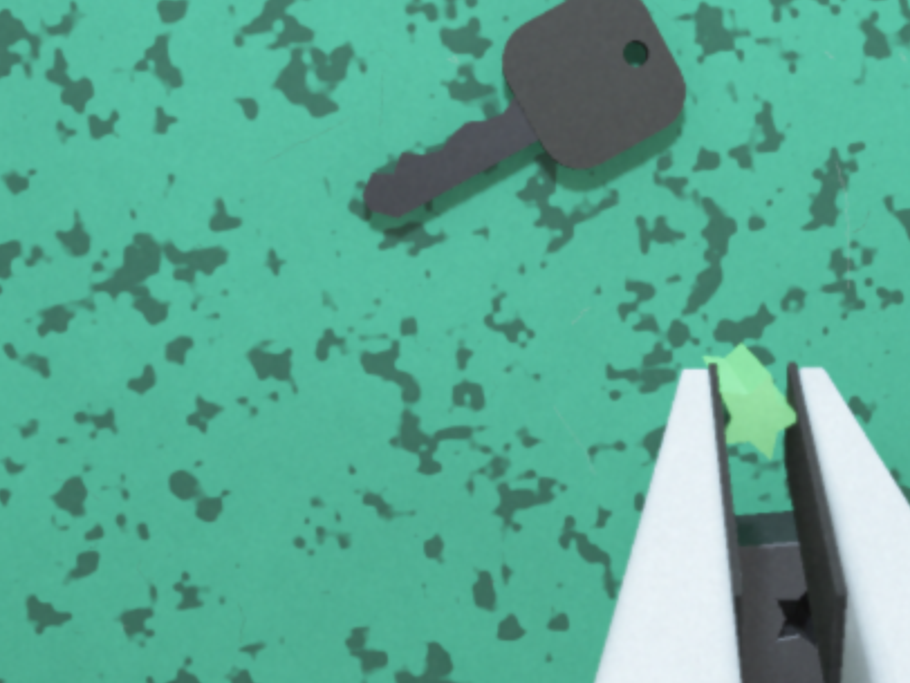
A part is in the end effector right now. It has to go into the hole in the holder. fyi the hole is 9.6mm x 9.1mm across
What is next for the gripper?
Swing the part's back end 7 degrees to the right, pivoting on its tip. Turn it 3 degrees anticlockwise, as seen from its back end. Move the part 13 mm to the right and 37 mm toward the bottom of the picture. Then slide it straight in.
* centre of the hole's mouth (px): [804, 617]
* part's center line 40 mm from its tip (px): [755, 415]
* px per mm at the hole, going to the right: 6.6
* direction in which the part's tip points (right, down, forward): [0.01, -0.05, 1.00]
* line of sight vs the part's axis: 7 degrees
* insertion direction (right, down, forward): [-0.12, -0.07, 0.99]
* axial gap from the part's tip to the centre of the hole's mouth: 9 mm
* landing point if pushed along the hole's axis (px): [718, 367]
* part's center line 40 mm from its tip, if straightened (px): [803, 426]
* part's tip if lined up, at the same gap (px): [820, 637]
